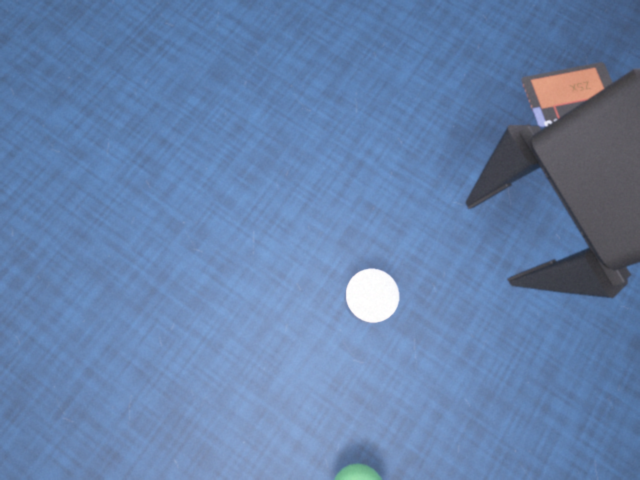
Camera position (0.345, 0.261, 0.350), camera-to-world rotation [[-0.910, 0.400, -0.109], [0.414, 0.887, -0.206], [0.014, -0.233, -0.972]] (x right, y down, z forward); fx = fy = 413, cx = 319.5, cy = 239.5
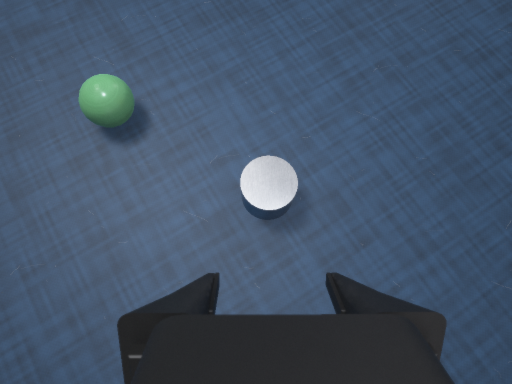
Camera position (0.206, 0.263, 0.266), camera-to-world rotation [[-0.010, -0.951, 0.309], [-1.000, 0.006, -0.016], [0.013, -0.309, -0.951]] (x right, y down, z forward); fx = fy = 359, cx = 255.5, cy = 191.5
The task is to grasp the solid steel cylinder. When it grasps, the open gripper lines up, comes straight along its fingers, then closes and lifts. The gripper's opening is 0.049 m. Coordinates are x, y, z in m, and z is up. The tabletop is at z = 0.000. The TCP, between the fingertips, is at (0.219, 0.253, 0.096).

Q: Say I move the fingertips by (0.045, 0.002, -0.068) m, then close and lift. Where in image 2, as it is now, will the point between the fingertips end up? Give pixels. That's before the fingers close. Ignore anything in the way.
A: (262, 219)

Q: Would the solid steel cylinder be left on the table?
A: Yes
